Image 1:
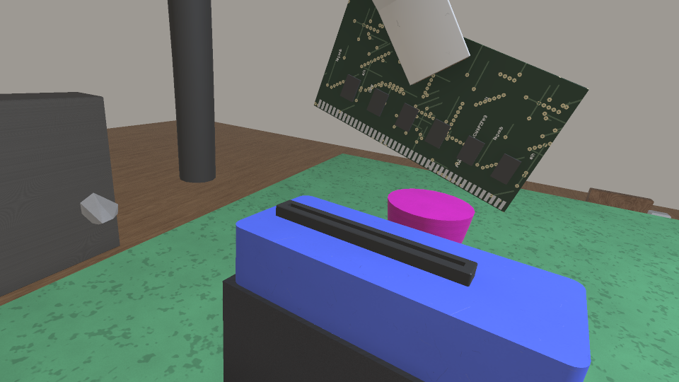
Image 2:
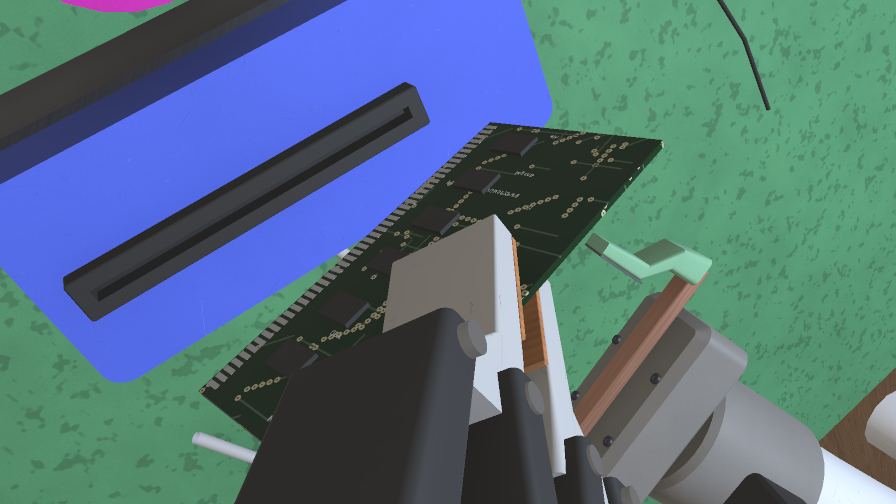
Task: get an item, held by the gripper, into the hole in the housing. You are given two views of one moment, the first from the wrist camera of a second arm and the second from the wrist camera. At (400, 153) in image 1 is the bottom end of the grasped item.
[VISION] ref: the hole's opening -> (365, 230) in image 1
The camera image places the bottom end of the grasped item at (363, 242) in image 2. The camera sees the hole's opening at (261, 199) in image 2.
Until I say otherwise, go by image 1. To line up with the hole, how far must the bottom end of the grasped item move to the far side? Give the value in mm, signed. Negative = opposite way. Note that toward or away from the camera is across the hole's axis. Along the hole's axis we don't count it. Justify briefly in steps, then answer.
Image 1: leading end at (400, 153), hole at (365, 230)
Image 2: leading end at (363, 242), hole at (261, 199)
Let g be the gap along the axis, d the offset away from image 1's camera, and s the offset to the right in image 1
s ≈ 10.2 mm
In image 1 it looks 33.9 mm out along the axis: 0.91 g + 0.42 d - 0.01 s = 33.9
In image 2 it looks 20.5 mm out along the axis: 0.39 g - 0.88 d - 0.28 s = 20.5
Solving: g = 41.2 mm, d = -8.3 mm
=> 8.3
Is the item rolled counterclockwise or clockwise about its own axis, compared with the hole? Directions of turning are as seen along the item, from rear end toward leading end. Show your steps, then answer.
Across its leading end, its midline runs from (318, 107) to (498, 208)
Matched to the hole, that would run from (320, 107) to (497, 209)
So it's rolled about 2° counterclockwise
=> Counterclockwise
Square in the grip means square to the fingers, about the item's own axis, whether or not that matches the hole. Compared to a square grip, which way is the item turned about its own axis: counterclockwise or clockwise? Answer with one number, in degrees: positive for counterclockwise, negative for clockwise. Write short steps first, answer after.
Across its leading end, its midline runs from (318, 107) to (498, 208)
Square in the fingers, that would run from (308, 109) to (499, 201)
So it's rolled about 12° clockwise
=> -12
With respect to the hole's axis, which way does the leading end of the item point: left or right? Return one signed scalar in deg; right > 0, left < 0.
-16
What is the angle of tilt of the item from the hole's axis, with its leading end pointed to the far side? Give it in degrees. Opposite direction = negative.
7
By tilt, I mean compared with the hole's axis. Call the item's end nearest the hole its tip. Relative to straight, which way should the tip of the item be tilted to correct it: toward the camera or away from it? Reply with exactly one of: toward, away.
toward
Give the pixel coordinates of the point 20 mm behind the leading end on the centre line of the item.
(421, 109)
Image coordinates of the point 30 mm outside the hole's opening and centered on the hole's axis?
(373, 170)
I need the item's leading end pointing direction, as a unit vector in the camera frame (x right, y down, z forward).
[-0.34, 0.82, 0.46]
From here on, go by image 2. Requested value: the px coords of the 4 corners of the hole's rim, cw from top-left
(91, 290), (406, 107), (411, 118), (100, 300)
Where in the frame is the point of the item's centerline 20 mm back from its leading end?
(421, 261)
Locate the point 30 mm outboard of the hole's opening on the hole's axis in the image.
(292, 240)
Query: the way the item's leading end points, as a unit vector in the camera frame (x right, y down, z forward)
[-0.68, -0.21, 0.70]
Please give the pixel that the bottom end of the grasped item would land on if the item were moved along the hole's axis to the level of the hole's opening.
(309, 186)
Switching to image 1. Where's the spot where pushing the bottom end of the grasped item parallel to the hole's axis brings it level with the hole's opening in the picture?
(386, 241)
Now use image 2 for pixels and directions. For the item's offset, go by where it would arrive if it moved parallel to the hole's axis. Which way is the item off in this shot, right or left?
It's off to the right.
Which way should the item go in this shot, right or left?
It should go left.
